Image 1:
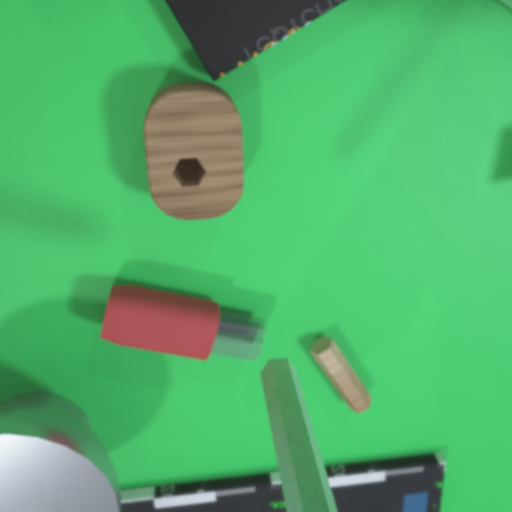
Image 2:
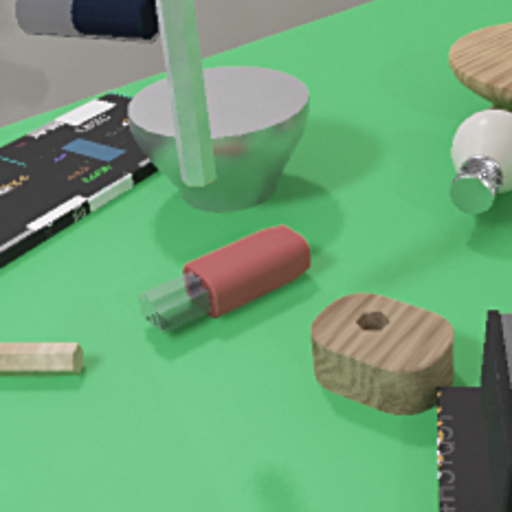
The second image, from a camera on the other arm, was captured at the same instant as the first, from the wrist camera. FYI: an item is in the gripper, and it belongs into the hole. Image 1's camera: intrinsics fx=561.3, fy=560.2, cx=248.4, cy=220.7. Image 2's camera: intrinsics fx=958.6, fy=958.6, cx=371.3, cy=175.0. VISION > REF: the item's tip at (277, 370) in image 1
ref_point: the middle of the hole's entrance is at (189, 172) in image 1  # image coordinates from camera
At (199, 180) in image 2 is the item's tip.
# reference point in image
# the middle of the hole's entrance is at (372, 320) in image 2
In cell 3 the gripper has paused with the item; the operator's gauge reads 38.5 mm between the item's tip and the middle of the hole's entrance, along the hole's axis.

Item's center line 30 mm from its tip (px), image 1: (304, 478)
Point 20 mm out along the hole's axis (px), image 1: (189, 199)
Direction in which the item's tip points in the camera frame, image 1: [-0.10, -0.38, 0.92]
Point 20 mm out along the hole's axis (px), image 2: (369, 251)
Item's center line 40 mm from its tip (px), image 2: (176, 13)
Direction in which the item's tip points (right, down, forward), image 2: [0.04, 0.88, 0.47]
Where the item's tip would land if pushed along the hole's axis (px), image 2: (217, 316)
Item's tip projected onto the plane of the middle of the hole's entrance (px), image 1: (257, 286)

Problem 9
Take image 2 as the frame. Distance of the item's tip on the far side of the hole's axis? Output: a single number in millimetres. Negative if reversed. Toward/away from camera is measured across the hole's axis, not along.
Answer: 8

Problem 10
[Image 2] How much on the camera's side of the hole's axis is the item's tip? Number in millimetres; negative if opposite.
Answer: -8

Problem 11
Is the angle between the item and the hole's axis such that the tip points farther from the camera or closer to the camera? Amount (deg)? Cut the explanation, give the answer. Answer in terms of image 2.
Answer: 0°

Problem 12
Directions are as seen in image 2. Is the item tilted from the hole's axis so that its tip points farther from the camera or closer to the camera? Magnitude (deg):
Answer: 0°
